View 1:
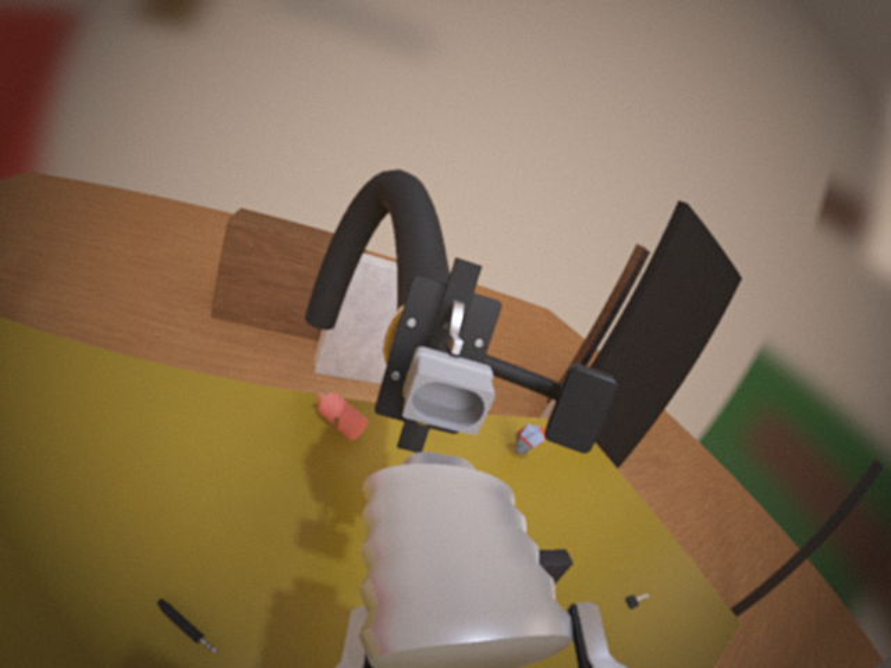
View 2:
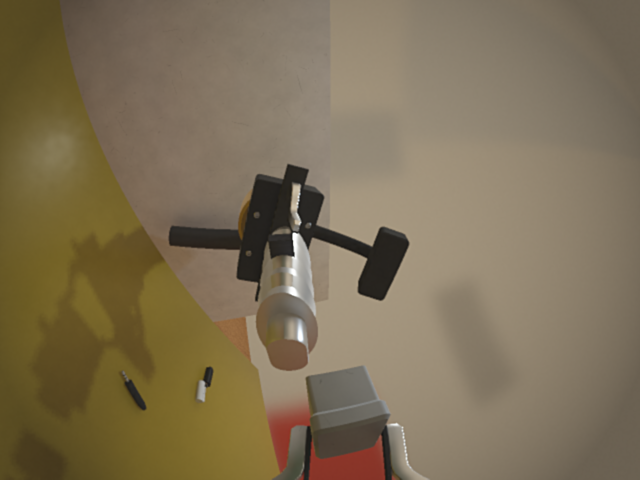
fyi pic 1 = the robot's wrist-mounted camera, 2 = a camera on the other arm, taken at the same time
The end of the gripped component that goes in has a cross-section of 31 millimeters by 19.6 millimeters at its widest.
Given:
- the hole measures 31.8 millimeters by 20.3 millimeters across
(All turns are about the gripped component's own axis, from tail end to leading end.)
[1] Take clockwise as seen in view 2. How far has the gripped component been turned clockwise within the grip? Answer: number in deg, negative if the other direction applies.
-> -19
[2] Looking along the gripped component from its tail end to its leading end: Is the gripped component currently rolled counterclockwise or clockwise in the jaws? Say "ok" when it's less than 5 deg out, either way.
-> clockwise
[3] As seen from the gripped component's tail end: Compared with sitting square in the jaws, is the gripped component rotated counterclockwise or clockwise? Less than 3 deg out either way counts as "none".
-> clockwise
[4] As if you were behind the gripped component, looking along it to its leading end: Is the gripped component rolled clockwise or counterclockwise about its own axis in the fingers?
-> clockwise
